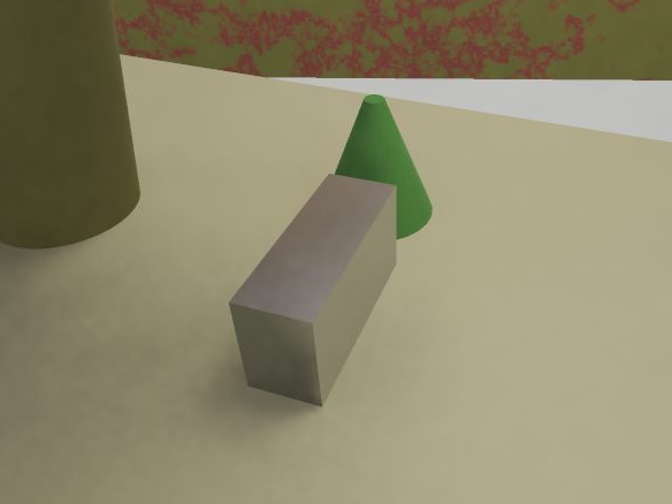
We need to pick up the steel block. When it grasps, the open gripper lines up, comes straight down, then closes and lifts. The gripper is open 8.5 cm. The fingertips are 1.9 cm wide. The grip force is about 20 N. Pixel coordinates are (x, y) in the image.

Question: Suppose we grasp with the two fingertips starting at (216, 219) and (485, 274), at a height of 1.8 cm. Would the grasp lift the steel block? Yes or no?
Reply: Yes
